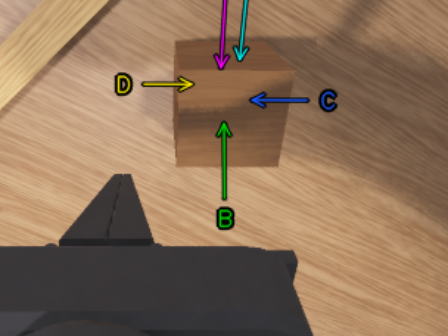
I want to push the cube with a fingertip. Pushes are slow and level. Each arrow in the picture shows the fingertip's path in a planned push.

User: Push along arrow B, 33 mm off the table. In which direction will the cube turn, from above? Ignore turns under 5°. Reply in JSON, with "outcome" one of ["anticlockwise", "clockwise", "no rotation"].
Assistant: {"outcome": "no rotation"}
